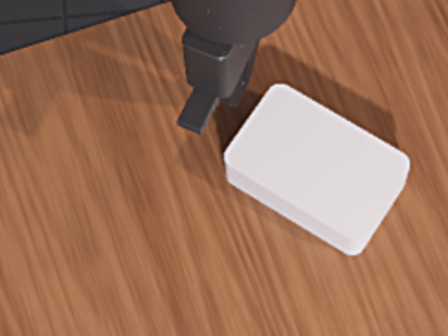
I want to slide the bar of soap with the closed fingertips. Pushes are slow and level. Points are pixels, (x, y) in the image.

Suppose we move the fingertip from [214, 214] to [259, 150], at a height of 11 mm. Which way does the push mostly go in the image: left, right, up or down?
up

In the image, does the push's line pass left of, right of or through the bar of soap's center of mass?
Left of it

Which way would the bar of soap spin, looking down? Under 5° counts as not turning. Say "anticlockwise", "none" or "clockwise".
clockwise
